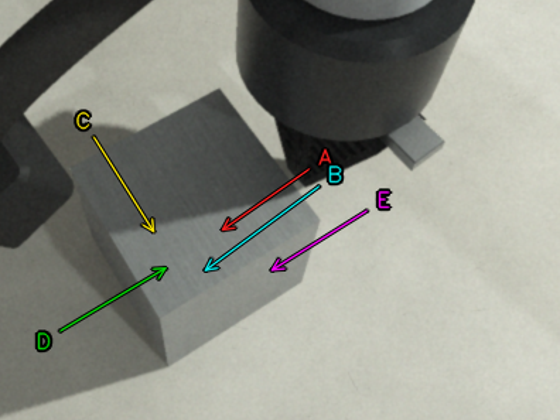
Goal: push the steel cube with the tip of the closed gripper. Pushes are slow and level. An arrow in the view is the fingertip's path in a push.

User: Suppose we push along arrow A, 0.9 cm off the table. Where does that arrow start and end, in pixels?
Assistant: From [309, 169] to [222, 229]

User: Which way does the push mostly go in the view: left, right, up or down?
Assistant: left

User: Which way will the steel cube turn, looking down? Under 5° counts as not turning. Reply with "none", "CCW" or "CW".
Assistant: none
